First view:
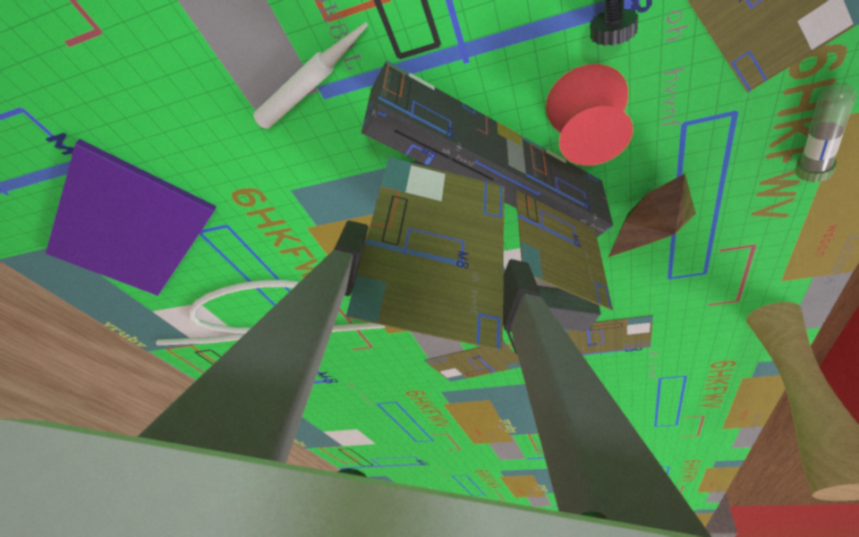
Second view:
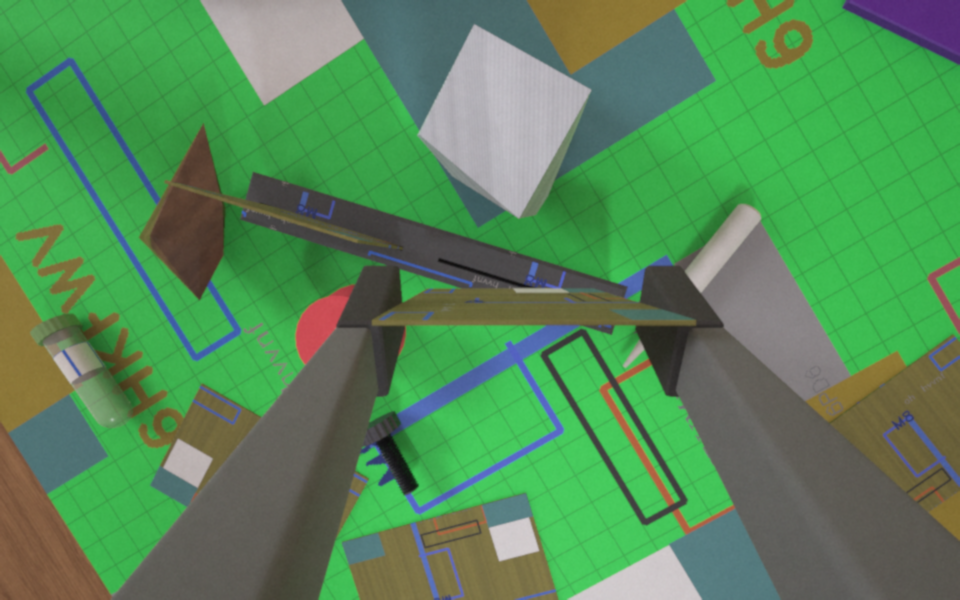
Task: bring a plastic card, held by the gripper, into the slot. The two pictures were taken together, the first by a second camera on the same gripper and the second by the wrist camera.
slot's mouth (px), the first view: (446, 156)
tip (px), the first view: (447, 172)
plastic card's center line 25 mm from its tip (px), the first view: (441, 210)
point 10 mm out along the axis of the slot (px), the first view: (445, 170)
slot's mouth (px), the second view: (511, 282)
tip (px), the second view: (510, 289)
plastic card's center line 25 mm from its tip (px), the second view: (514, 295)
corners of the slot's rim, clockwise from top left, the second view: (440, 258), (584, 302), (583, 306), (439, 262)
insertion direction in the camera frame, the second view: [0.06, -0.07, 1.00]
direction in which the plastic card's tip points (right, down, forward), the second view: [0.00, -0.09, 1.00]
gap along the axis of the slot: 13.6 mm
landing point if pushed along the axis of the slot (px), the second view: (511, 288)
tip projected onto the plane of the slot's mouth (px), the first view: (447, 153)
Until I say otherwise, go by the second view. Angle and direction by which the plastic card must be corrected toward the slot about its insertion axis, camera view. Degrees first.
17° clockwise
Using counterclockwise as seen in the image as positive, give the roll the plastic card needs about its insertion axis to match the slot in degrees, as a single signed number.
-17
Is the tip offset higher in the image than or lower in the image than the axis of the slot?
lower
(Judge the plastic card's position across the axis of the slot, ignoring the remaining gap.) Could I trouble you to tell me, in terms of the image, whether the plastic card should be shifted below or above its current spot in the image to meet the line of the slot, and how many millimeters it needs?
Above, 2.0 mm
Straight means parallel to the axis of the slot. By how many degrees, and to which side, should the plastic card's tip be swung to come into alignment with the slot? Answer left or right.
4 degrees, right
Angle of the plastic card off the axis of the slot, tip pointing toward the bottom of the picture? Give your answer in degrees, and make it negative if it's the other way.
-1
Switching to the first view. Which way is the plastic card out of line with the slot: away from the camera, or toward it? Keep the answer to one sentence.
It is out of line toward the camera.
